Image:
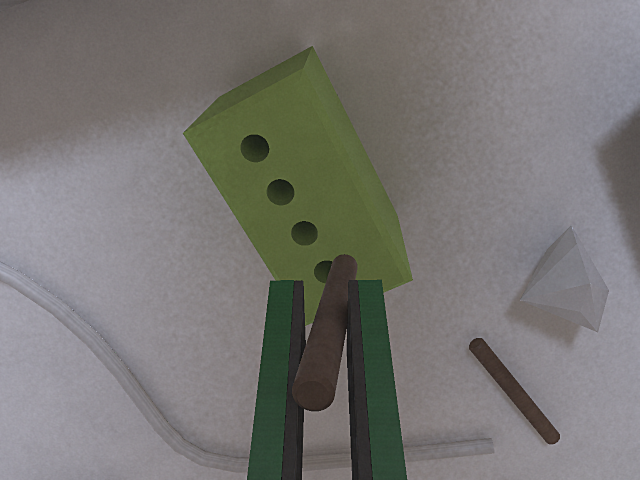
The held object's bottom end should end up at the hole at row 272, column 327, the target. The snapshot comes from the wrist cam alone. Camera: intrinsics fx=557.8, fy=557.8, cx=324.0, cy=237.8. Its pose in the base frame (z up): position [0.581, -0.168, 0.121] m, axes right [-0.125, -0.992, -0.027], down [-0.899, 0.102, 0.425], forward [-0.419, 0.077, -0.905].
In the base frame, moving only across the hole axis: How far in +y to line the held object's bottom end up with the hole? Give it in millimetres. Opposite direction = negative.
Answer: 3.6
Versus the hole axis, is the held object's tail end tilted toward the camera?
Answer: yes
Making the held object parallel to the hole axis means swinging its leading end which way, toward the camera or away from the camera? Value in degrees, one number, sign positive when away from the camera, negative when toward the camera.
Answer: -9
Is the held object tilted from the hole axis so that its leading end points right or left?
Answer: right
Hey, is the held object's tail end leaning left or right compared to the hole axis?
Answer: left
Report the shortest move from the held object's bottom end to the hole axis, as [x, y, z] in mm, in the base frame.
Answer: [-3.3, 3.6, 0.0]
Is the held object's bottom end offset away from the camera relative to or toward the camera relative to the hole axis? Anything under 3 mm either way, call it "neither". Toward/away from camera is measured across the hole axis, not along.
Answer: toward
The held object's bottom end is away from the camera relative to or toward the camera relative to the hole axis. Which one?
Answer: toward
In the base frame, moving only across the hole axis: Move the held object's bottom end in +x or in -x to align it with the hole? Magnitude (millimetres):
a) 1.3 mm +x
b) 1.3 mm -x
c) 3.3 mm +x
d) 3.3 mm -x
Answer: d
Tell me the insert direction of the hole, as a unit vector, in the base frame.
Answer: [0.00, 0.00, -1.00]
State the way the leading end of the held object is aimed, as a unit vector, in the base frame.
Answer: [-0.17, -0.07, -0.98]
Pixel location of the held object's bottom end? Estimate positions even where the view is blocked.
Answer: (344, 265)
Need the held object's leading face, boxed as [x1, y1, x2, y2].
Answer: [335, 256, 354, 274]
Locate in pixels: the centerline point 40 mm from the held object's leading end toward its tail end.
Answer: (313, 392)
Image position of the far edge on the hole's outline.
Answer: (326, 283)
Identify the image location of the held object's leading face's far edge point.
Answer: (344, 274)
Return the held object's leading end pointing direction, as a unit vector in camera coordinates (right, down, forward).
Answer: [0.11, -0.28, 0.95]
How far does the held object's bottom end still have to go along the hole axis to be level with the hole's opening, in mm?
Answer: 4.5 mm
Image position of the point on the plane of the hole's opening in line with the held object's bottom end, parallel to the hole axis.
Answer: (344, 253)
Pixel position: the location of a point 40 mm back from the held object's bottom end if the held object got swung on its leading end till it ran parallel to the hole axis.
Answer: (347, 443)
